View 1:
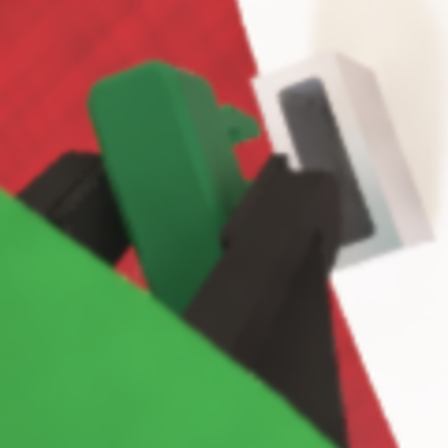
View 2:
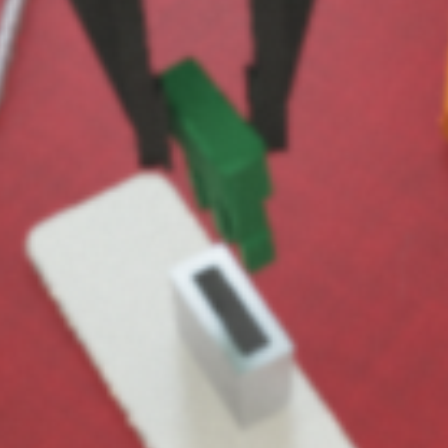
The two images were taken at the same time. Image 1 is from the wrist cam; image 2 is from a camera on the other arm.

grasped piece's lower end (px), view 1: (261, 206)
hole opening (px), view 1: (324, 162)
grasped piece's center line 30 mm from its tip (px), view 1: (191, 212)
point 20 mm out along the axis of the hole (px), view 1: (279, 155)
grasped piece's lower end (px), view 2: (236, 232)
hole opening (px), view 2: (230, 309)
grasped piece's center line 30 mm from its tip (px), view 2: (213, 137)
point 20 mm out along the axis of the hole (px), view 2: (227, 255)
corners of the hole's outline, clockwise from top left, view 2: (187, 275), (216, 260), (274, 343), (244, 359)
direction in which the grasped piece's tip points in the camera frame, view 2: [0.15, 0.38, 0.91]
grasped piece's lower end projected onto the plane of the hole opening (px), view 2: (238, 281)
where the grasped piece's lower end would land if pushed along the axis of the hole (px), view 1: (305, 206)

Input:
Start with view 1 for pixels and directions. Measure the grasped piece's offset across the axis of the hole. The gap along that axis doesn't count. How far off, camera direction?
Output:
2.7 mm too far from the camera.

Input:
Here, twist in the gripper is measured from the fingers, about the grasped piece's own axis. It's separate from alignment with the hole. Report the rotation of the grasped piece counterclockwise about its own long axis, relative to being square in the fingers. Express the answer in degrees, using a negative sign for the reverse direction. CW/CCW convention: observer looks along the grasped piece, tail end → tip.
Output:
23

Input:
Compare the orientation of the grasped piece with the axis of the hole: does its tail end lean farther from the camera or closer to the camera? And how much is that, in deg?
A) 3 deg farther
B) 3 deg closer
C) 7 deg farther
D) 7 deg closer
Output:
D
